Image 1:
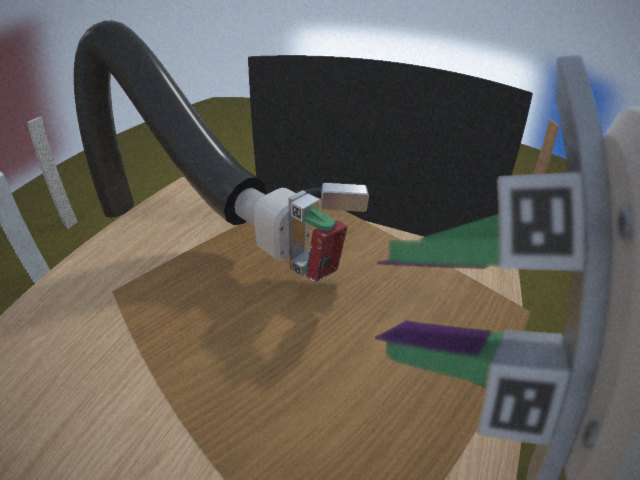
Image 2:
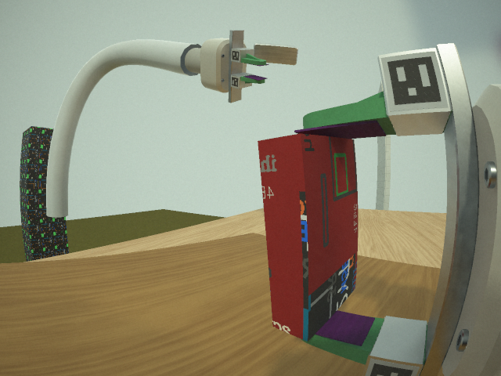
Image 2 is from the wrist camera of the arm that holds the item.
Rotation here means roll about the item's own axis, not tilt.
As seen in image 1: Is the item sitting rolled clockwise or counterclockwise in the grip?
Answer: Clockwise
